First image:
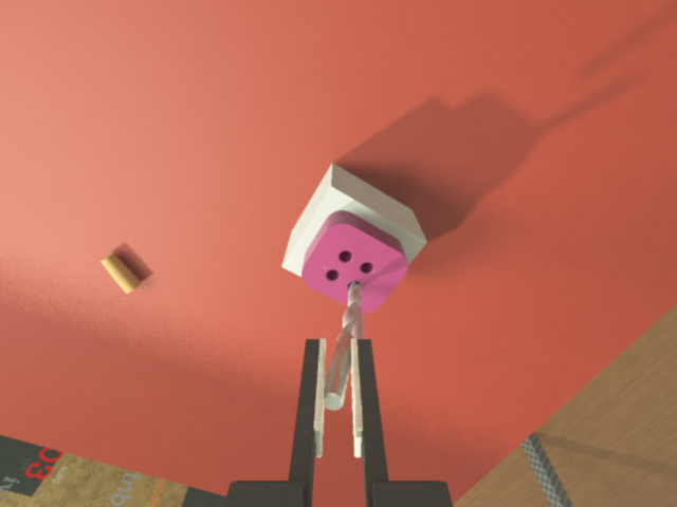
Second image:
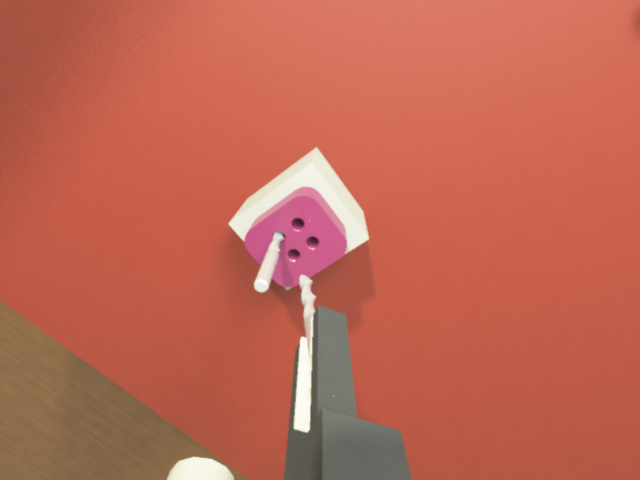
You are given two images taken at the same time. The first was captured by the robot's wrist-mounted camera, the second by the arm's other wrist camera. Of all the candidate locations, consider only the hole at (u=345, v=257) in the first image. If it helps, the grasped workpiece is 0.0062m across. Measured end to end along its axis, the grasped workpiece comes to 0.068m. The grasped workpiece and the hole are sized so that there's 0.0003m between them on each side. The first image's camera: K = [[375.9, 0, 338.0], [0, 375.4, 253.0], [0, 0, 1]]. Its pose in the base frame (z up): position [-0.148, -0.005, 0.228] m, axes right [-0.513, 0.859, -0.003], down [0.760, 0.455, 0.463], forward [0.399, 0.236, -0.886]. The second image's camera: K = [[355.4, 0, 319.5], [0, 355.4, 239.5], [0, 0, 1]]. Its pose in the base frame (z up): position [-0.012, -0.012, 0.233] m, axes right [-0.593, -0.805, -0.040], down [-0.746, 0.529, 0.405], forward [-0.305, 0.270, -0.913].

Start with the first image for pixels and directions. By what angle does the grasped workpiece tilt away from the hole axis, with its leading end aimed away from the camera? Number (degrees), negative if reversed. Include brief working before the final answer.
If it were straight, the grasped workpiece would be seen about 33° from end-on
It's seen about 28° from end-on
Its rear end leans 33 - 28 = 5° toward the camera, so its leading end points away from the camera
Answer: 5
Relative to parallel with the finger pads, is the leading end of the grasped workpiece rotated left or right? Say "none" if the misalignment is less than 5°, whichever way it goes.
right
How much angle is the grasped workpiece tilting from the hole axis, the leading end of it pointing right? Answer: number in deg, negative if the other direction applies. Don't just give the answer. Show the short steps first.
Leading end at (357, 289)
50 mm back along its center line: (341, 361)
If it were straight, that would be at (364, 373)
The difference has a component of 21.9 px left
At about 3.08 px/mm, that's 21.9 / 3.08 = 7.1 mm
Its rear end leans asin(7.1 / 50) = 8° that way, so its leading end points right
Answer: 8
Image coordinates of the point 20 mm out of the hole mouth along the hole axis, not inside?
(346, 277)
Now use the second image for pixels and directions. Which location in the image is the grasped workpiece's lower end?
(305, 279)
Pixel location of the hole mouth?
(312, 242)
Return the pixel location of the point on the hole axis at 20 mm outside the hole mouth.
(310, 259)
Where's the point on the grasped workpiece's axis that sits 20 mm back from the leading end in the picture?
(308, 298)
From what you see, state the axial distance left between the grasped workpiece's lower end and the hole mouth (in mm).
31.7
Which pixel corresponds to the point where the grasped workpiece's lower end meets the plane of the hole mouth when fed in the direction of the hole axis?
(309, 250)
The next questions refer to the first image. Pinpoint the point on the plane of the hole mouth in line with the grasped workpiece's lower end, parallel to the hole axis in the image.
(354, 256)
